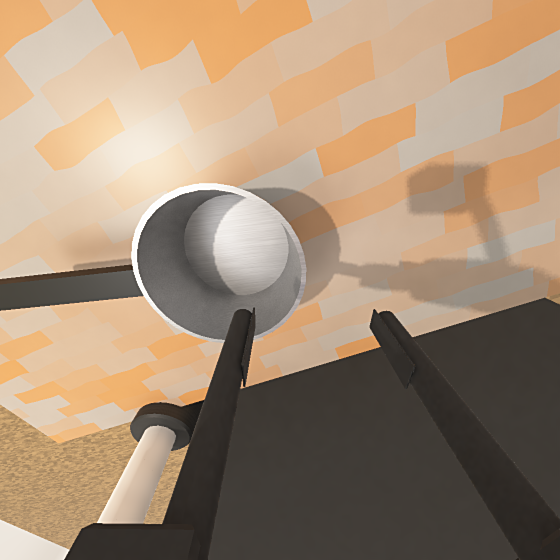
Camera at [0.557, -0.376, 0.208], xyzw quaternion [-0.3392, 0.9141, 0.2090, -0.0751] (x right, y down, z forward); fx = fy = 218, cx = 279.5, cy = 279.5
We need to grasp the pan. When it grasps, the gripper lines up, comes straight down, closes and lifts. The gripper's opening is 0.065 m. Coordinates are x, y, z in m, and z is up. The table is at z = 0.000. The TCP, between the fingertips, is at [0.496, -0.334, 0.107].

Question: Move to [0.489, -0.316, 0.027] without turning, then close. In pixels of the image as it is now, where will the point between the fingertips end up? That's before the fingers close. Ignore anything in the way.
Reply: [294, 283]

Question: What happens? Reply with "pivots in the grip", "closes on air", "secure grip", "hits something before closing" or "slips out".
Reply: pivots in the grip

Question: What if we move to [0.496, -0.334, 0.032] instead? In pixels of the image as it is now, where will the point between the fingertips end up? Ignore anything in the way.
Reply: [301, 266]

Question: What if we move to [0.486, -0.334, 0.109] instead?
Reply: [326, 328]
